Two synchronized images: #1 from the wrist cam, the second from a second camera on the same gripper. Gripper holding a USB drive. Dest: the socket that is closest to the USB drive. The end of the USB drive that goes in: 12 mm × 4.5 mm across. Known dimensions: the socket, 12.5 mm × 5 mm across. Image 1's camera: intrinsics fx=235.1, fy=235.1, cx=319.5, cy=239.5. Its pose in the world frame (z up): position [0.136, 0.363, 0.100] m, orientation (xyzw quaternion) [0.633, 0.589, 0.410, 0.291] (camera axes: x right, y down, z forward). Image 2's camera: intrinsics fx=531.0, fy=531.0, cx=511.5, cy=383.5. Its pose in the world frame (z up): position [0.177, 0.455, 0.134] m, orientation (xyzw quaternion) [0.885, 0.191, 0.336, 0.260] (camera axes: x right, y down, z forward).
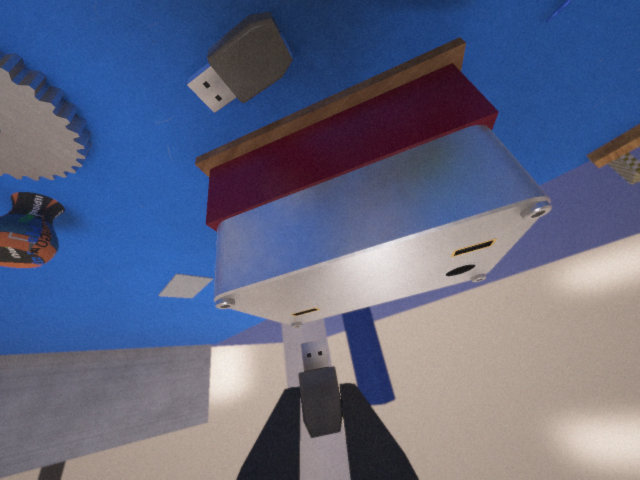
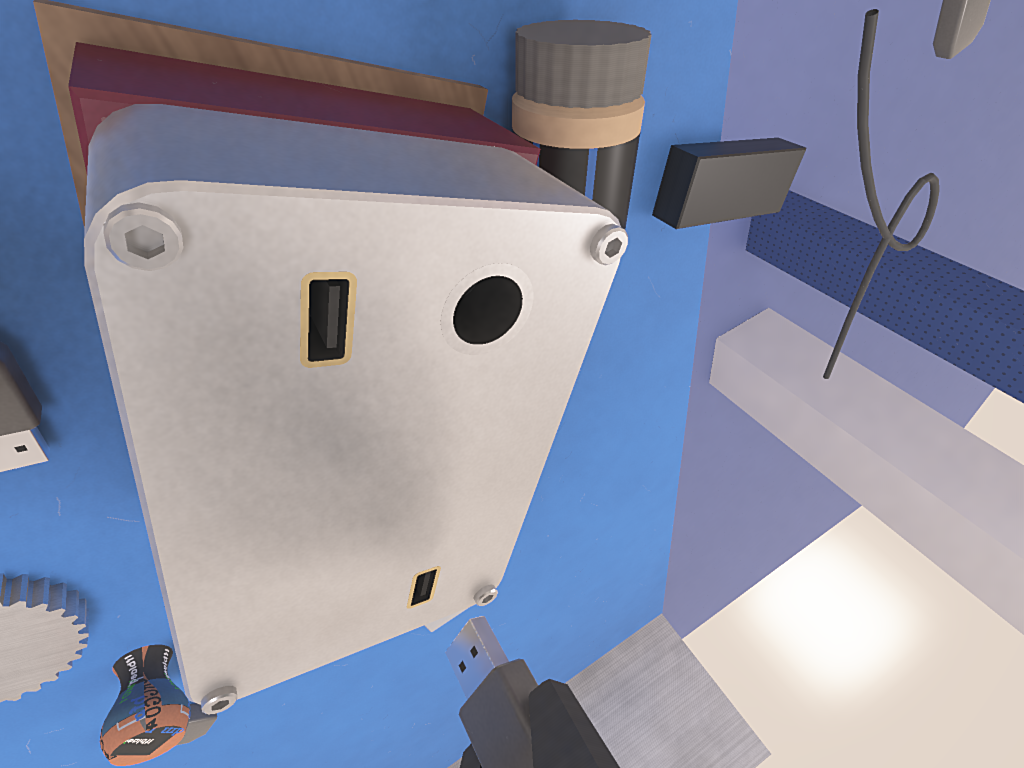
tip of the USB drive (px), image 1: (312, 341)
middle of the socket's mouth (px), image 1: (305, 312)
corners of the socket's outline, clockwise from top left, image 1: (291, 314), (315, 308), (318, 309), (296, 315)
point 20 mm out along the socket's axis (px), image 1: (311, 355)
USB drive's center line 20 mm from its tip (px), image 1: (319, 389)
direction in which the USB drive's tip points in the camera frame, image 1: [-0.16, -0.86, 0.48]
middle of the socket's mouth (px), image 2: (423, 587)
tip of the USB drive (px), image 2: (464, 633)
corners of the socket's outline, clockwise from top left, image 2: (417, 575), (437, 568), (429, 599), (410, 606)
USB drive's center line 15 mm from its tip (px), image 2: (496, 698)
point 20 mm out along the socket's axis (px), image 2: (459, 666)
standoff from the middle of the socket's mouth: 14.1 mm
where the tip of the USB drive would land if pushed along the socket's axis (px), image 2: (438, 581)
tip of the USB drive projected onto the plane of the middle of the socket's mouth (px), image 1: (308, 313)
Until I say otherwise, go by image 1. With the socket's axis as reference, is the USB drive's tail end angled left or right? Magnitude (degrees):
0.7° left
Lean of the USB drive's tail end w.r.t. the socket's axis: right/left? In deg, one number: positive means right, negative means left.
-0.7
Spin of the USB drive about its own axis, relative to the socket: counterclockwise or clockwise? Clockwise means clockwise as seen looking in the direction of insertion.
clockwise
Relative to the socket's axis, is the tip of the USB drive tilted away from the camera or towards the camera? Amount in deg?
1.3° towards
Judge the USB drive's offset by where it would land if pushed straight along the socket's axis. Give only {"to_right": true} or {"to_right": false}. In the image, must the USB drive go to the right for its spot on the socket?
{"to_right": false}
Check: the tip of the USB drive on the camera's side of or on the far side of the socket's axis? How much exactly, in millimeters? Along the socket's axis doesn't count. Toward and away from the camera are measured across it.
3.6 mm to the far side
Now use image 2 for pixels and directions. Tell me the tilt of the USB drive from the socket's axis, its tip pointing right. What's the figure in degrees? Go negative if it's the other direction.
-0.5
